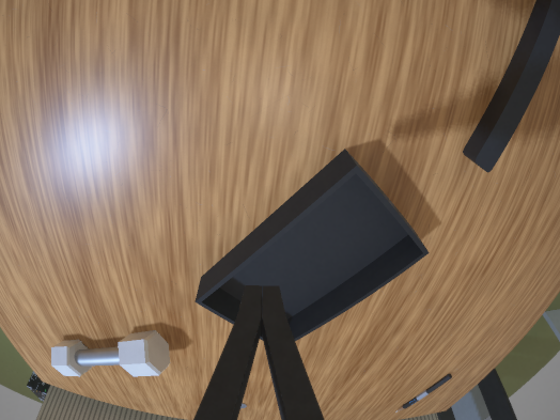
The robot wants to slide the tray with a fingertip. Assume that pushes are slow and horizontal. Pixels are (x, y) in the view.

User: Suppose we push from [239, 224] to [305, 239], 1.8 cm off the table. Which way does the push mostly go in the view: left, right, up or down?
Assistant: right

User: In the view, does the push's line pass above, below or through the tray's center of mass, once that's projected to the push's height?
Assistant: Above it

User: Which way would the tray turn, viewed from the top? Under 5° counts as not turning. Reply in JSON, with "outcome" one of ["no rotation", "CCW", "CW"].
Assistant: {"outcome": "CW"}
